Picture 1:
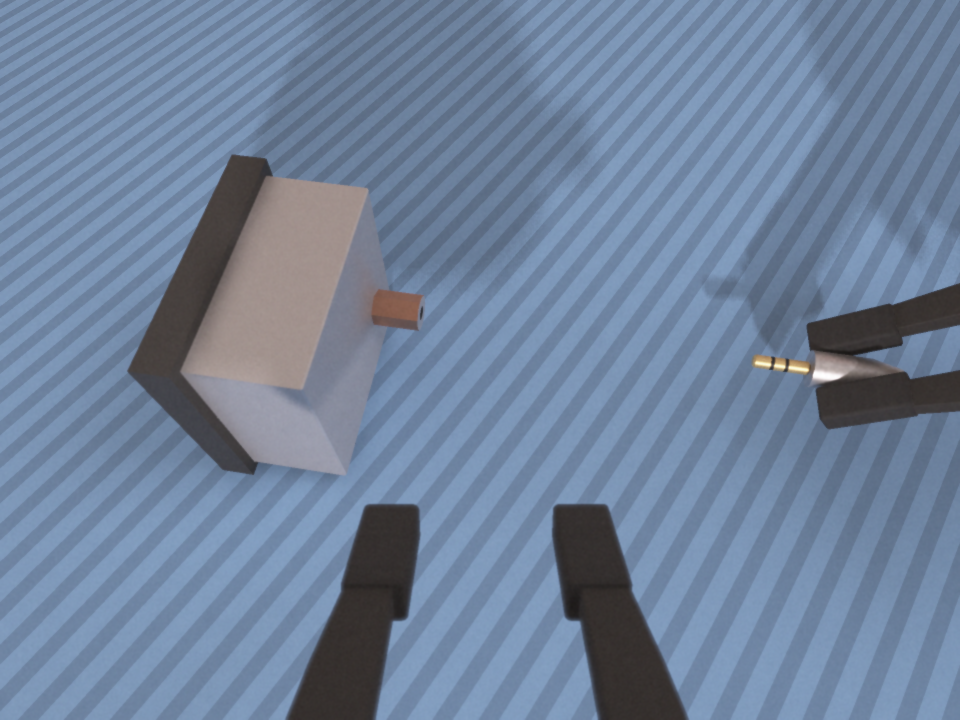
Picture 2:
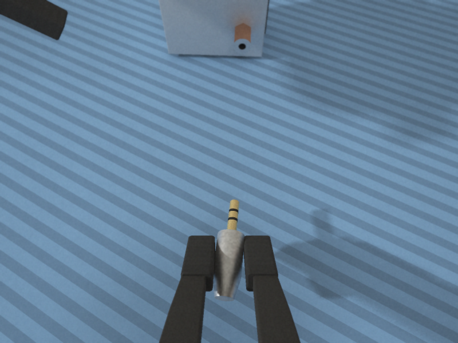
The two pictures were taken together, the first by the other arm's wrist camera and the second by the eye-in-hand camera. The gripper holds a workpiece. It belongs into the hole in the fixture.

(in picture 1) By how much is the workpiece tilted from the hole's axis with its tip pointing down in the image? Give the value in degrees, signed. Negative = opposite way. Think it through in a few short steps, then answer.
Tip at [752, 360]
20 mm back along its center line: [834, 372]
If it were straight, that would be at [831, 371]
The difference has a component of 0.4 px down in the image
At about 3.88 px/mm, that's 0.4 / 3.88 = 0.1 mm
Its rear end leans asin(0.1 / 20) = 0° that way
Answer: 0
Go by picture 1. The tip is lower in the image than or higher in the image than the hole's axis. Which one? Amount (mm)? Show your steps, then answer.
Tip at [752, 360], hole at [421, 313]
Gap along the axis ≈ 88.9 mm
Pushed straight in, it lands at [420, 315]
Its miss has a component of 2.2 px down in the image
Scale that way ≈ 3.66 px/mm
Offset = 2.2 / 3.66 = 0.6 mm
Answer: 0.6 mm lower
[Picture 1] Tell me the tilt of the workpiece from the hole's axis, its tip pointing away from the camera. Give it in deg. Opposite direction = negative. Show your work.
Tip at [752, 360]
20 mm back along its center line: [834, 372]
If it were straight, that would be at [831, 371]
The difference has a component of 3.5 px towards the camera
At about 1.7 px/mm, that's 3.5 / 1.7 = 2.1 mm
Its rear end leans asin(2.1 / 20) = 6° that way, so its tip points away from the camera
Answer: +6
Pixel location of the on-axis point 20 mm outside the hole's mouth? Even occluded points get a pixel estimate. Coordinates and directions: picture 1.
[493, 322]
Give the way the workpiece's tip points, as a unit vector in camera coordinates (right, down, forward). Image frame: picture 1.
[-0.97, -0.15, 0.19]
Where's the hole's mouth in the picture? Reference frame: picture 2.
[242, 46]
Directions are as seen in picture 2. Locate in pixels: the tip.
[234, 200]
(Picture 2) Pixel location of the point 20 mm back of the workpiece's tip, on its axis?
[229, 251]
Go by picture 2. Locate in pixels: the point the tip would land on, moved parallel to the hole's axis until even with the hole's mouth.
[240, 46]
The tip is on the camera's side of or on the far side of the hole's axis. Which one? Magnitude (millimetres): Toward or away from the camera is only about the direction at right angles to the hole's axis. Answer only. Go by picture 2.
0.0 mm
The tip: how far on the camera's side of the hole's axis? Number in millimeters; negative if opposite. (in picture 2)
0.0
